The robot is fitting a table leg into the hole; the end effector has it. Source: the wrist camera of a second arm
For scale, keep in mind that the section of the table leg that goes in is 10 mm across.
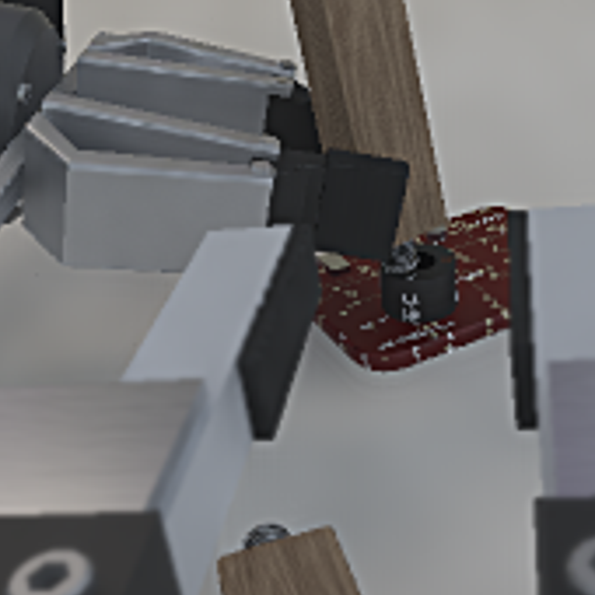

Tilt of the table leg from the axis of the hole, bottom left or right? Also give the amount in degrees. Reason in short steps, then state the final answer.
Bottom at (401, 264)
50 mm back along its center line: (366, 97)
If it were straight, that would be at (392, 94)
The difference has a component of 26.1 px left
At about 3.9 px/mm, that's 26.1 / 3.9 = 6.7 mm
Its rear end leans asin(6.7 / 50) = 8° that way, so its bottom points right
=> right, 8 degrees
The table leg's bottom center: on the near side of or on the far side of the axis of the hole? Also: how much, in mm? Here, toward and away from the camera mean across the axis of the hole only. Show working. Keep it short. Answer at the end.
Bottom at (401, 264), hole at (417, 261)
Gap along the axis ≈ 0.7 mm
Pushed straight in, it lands at (401, 266)
Its miss has a component of 4.9 px to the near side
Scale that way ≈ 1.76 px/mm
Offset = 4.9 / 1.76 = 2.8 mm
=> near side, 2.8 mm
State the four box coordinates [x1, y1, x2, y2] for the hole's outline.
[399, 252, 436, 270]
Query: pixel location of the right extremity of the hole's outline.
(436, 260)
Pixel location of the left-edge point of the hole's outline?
(399, 261)
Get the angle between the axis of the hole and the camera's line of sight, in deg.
61 degrees
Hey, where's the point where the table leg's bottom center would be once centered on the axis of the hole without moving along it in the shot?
(417, 258)
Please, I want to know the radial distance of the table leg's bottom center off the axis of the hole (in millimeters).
5.4 mm
